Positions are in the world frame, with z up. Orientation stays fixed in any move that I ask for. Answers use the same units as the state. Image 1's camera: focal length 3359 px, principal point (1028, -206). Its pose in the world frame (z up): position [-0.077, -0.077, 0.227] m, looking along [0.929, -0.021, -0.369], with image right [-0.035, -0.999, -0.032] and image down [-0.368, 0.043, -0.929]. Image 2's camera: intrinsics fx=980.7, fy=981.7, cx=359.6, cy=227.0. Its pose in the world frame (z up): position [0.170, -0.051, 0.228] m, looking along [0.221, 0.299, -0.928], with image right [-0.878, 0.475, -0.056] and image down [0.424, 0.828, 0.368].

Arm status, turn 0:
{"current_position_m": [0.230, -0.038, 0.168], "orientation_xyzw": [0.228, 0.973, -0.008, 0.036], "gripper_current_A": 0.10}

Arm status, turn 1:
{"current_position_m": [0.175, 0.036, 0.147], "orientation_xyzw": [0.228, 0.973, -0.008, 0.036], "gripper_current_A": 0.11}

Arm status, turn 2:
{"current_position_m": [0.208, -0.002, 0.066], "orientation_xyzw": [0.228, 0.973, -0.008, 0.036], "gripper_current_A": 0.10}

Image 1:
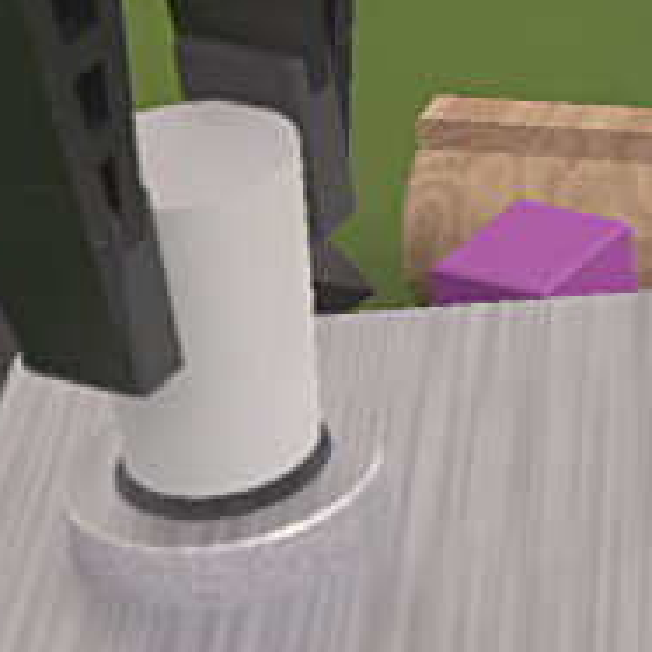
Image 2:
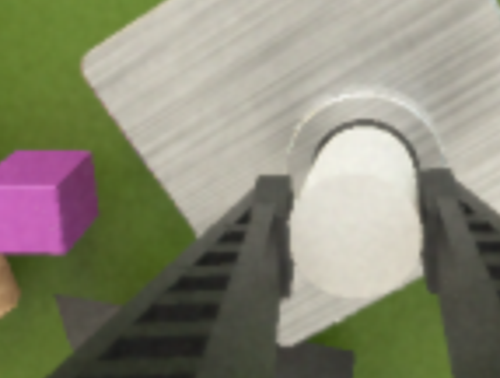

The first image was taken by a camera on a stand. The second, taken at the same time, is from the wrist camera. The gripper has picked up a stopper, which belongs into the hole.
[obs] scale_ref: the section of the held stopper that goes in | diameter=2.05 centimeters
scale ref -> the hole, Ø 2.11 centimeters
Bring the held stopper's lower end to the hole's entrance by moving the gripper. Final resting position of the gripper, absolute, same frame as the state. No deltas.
[0.208, -0.002, 0.064]
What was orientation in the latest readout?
[0.228, 0.973, -0.008, 0.036]
